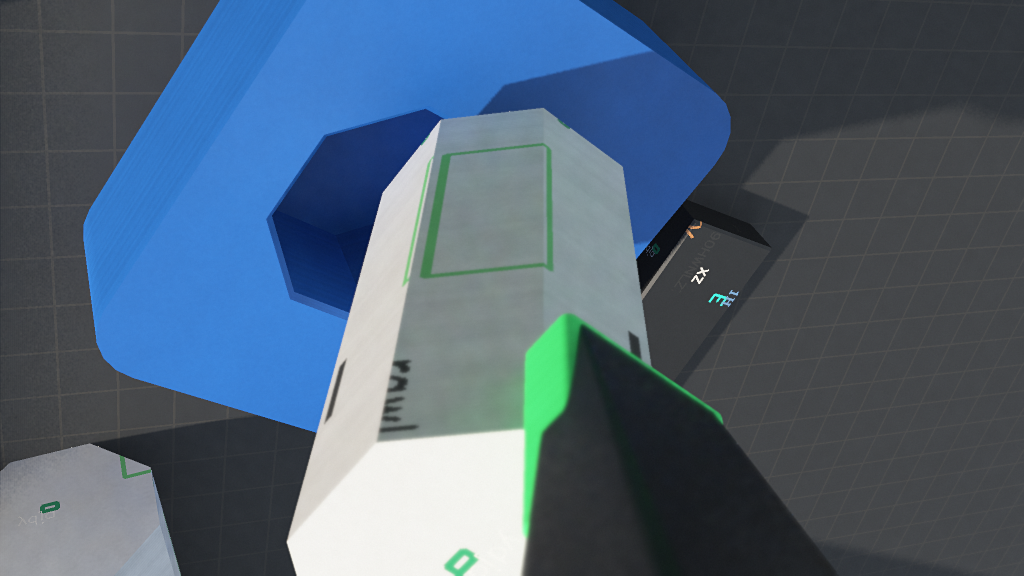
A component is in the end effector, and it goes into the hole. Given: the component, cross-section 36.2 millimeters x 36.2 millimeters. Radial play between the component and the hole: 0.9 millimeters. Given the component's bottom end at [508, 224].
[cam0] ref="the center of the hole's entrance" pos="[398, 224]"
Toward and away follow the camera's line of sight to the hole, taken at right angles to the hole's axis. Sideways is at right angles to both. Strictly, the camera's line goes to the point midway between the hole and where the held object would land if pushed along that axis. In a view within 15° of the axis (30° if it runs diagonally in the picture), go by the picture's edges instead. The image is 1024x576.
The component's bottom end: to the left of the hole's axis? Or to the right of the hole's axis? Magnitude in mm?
15 mm right

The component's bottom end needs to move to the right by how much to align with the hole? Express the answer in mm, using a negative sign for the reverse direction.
-15

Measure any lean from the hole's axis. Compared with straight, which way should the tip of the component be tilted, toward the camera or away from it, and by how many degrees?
Toward the camera, 16°

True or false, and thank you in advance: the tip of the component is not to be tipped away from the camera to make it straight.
True

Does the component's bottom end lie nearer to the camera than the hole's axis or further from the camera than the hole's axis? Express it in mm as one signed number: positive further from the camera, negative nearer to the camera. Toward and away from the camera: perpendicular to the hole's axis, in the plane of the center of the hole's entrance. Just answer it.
-1

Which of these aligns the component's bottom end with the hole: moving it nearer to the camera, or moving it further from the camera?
further

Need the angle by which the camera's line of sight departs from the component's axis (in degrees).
27

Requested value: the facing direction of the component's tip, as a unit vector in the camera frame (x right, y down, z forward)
[0.02, -0.50, 0.86]

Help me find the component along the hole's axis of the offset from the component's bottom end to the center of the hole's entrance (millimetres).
14

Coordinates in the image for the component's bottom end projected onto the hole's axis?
[424, 275]

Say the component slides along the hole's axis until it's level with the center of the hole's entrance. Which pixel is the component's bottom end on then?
[477, 175]

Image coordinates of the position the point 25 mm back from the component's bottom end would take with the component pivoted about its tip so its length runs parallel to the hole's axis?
[570, 324]
